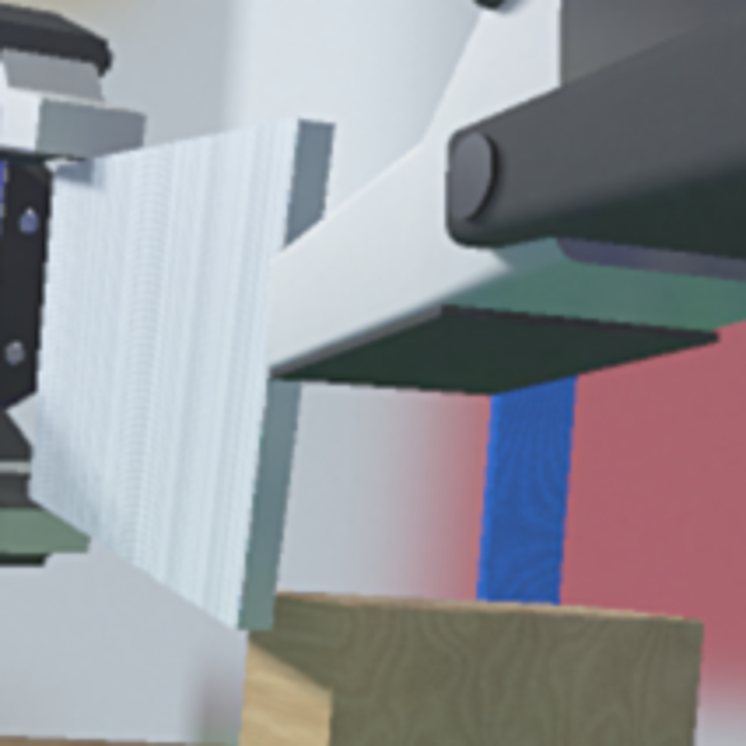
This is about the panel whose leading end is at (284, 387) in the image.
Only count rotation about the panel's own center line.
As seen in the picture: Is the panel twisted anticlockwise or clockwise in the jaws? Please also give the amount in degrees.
0°
